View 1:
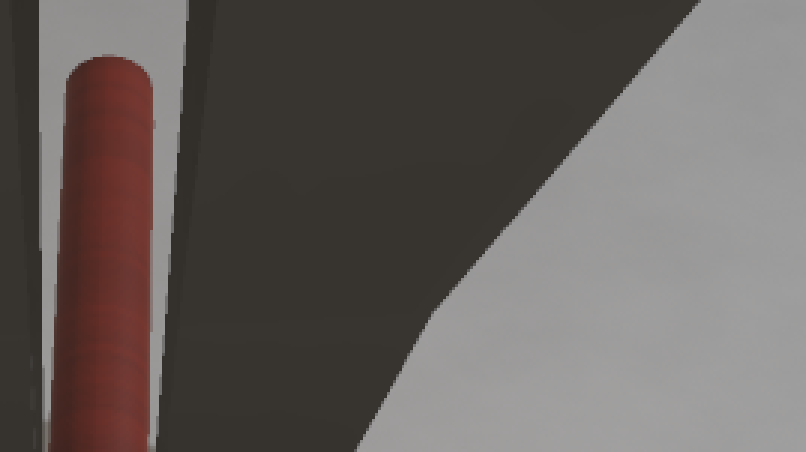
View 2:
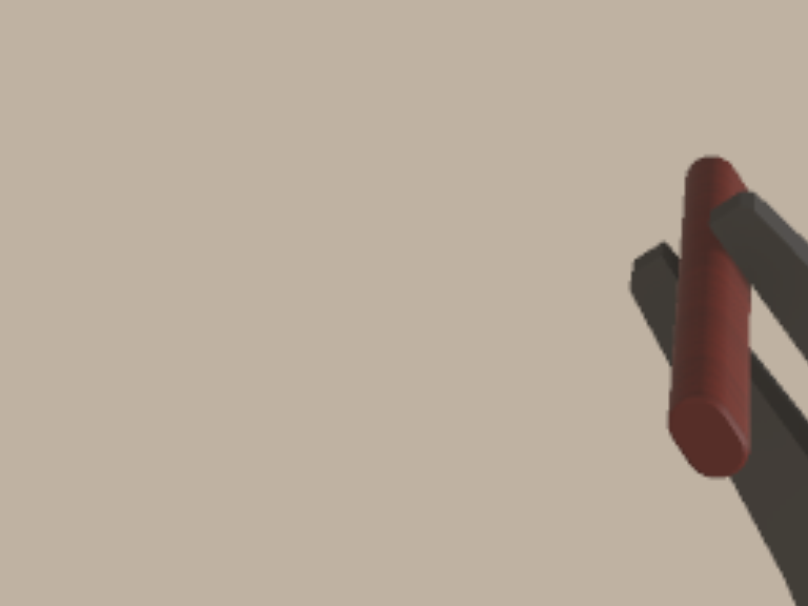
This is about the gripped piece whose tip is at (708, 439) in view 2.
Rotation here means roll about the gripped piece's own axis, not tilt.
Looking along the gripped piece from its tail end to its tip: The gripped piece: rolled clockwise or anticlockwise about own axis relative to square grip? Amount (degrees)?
4° anticlockwise

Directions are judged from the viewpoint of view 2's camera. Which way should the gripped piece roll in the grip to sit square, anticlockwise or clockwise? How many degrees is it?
4° anticlockwise

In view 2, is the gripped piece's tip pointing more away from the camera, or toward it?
Toward
